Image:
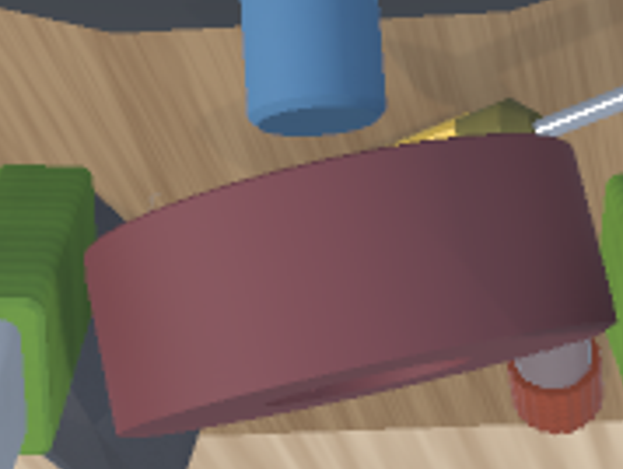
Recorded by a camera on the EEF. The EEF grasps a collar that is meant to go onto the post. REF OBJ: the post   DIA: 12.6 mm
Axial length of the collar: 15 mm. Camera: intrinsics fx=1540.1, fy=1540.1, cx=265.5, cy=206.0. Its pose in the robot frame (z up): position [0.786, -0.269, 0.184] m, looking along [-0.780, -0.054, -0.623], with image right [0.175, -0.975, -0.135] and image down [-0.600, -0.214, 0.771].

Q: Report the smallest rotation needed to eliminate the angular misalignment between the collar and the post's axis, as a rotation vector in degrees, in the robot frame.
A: [-8, -1, -4]
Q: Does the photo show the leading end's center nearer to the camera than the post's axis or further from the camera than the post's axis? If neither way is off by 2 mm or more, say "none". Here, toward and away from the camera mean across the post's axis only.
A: Nearer
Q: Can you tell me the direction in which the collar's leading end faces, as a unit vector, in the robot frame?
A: [0.40, 0.40, -0.82]
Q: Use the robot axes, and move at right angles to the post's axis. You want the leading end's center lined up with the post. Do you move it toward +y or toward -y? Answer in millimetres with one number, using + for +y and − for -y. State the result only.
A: -0.1
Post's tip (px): (317, 122)
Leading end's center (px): (327, 209)
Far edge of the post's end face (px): (318, 135)
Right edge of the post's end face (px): (378, 117)
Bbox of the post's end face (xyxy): [257, 106, 378, 136]
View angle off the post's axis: 76.3°
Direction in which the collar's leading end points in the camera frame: [-0.21, -0.96, 0.18]
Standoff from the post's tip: 8.6 mm
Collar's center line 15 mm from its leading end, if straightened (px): (339, 381)
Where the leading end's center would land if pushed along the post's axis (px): (320, 113)
